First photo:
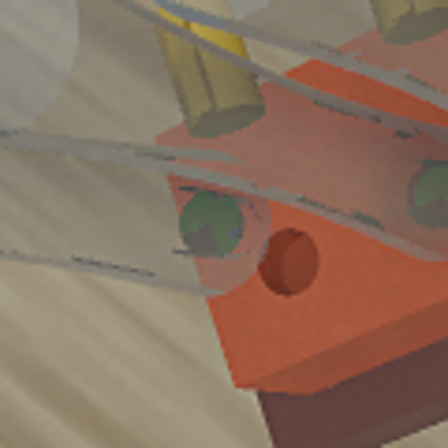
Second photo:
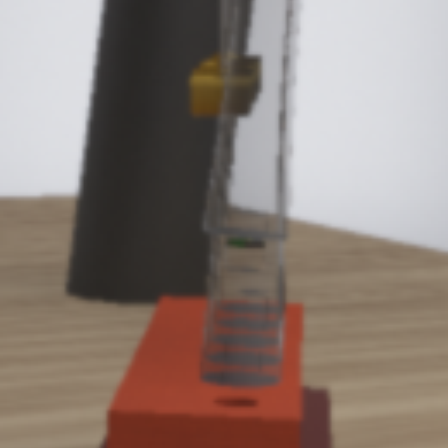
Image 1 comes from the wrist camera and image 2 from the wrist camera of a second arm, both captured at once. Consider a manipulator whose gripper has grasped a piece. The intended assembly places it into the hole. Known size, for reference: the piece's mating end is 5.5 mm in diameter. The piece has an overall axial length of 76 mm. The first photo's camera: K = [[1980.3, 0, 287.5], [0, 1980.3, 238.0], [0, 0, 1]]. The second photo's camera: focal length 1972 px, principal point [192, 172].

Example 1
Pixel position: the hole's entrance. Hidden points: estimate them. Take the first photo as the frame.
[288, 262]

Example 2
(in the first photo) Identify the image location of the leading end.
[230, 227]

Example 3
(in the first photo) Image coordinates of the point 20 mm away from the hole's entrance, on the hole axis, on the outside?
[185, 239]

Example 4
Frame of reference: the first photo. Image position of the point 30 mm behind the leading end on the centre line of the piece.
[49, 199]

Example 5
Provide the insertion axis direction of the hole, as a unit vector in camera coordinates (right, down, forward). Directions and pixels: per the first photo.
[0.43, 0.11, 0.90]

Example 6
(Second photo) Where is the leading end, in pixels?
[242, 269]

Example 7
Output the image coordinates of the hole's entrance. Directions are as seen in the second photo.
[236, 402]

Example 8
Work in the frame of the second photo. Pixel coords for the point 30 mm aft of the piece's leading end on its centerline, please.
[263, 54]

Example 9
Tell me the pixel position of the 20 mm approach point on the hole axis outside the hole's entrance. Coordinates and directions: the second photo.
[241, 259]

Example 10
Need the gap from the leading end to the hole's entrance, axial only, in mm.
18.1 mm

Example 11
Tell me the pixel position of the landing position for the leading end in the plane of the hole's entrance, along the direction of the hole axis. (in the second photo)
[237, 397]

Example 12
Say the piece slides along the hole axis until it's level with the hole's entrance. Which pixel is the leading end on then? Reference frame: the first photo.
[320, 249]

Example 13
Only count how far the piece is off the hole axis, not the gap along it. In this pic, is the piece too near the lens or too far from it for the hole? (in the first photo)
Too near

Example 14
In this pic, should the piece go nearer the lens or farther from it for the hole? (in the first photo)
Farther

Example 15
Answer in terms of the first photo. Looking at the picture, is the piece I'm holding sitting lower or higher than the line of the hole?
higher

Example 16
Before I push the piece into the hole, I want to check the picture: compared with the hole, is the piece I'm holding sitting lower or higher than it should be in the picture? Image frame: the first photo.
higher

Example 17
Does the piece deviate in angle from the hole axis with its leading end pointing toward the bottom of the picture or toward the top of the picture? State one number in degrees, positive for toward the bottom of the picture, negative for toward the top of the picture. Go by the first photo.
-2.1

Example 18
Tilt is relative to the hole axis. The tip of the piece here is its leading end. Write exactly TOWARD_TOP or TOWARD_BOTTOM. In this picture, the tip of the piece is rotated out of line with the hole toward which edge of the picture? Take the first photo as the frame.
TOWARD_TOP

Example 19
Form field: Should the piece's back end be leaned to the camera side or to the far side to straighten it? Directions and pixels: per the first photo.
The back end should be leaned 2.7° to the far side.

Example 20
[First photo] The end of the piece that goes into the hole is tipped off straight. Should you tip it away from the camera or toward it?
toward
